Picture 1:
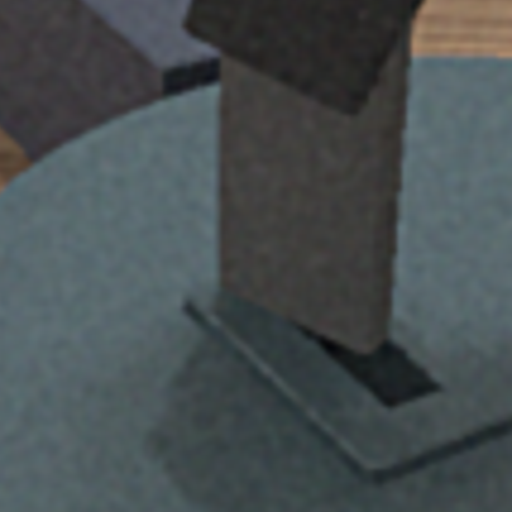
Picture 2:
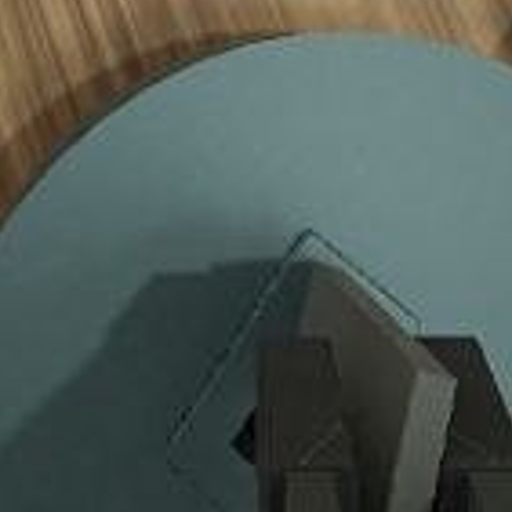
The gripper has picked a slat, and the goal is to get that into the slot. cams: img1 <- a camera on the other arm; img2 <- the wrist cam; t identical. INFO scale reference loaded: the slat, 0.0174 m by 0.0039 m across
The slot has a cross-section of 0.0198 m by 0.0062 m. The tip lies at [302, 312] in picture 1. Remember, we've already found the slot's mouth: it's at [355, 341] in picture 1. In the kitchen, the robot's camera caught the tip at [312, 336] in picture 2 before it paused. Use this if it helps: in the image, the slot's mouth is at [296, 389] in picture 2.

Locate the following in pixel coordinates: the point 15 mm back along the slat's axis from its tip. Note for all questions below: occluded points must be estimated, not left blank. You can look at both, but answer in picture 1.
[307, 177]
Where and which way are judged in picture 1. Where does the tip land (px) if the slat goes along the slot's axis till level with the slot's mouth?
[302, 315]
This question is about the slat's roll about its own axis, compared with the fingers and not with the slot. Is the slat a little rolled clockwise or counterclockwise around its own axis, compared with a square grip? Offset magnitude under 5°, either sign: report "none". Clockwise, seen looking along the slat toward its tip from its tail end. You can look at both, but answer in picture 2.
Clockwise
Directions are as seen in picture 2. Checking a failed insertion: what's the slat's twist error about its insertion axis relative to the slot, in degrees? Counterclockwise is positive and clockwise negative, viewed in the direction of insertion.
20.5°
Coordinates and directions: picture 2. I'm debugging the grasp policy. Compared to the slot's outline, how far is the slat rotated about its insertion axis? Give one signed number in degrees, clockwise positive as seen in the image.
-20.5°
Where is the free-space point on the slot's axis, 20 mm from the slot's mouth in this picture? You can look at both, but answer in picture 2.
[330, 441]
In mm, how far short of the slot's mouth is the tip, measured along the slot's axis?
0 mm
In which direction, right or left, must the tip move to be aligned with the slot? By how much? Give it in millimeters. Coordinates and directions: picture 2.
2 mm left
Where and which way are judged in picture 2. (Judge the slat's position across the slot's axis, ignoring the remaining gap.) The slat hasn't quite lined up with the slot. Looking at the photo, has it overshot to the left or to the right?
It has overshot to the right.
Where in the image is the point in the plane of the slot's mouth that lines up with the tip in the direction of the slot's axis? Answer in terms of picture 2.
[311, 335]
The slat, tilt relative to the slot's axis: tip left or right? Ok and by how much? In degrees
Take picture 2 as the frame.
1.6° right
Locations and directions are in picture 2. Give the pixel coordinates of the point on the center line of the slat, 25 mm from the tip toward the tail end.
[352, 394]
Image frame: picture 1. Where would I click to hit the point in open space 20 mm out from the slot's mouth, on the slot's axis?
[367, 155]
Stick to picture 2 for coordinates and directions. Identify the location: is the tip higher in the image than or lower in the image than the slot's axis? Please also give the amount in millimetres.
6 mm higher
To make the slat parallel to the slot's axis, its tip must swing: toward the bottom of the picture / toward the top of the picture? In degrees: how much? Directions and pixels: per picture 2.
0.5° down
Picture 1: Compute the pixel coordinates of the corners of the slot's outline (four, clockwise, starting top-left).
[270, 299], [324, 281], [445, 386], [388, 407]
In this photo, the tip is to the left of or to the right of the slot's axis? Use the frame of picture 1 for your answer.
Left
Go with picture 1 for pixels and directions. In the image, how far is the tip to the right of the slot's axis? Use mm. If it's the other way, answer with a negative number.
-5
